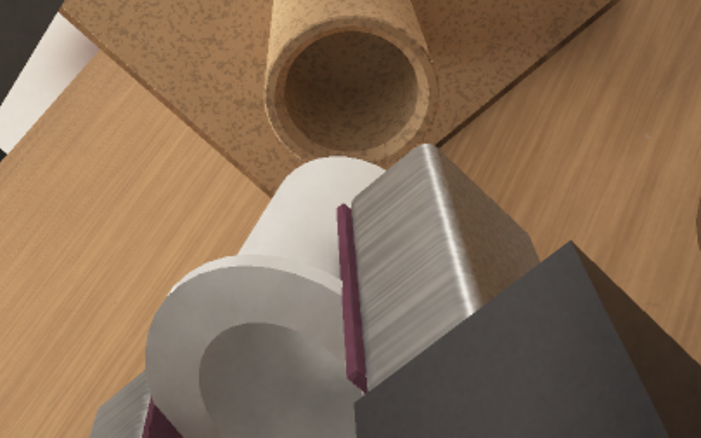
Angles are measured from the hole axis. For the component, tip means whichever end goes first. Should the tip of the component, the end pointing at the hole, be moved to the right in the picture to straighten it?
No

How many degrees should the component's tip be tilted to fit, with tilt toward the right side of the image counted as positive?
-18°

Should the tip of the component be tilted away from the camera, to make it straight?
No

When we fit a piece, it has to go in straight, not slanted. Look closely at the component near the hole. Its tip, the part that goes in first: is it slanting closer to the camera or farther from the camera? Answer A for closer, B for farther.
B

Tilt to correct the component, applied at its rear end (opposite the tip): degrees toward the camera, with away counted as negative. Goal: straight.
-5°

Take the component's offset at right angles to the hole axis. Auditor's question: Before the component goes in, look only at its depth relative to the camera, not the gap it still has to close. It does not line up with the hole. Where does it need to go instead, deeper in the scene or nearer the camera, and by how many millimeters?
Nearer the camera, 2.2 mm

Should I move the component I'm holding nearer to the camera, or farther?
I should move it nearer.

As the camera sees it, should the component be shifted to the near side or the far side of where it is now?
the near side

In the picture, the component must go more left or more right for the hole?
More right

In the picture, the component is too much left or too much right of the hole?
Too much left
